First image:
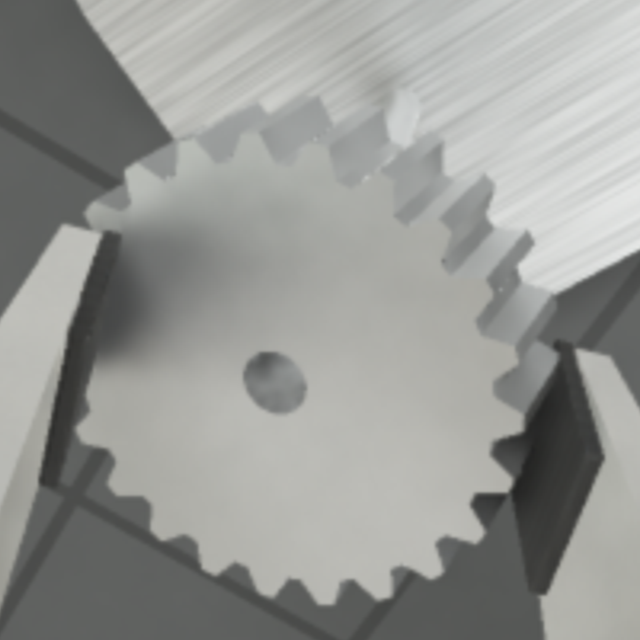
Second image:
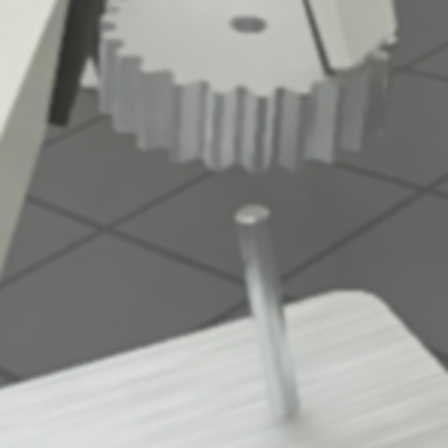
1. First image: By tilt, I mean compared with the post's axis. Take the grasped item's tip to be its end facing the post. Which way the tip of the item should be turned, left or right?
It should be turned to the left.
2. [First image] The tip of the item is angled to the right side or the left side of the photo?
It is angled to the right side.
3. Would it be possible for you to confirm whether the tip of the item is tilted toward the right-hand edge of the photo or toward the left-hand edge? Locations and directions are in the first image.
It is tilted toward the right-hand edge.
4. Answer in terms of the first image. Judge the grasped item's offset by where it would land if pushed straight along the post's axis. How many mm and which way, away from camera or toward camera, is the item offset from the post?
4.9 mm away from the camera.
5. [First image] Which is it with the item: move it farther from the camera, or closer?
Move it closer to the camera, 4.9 mm.
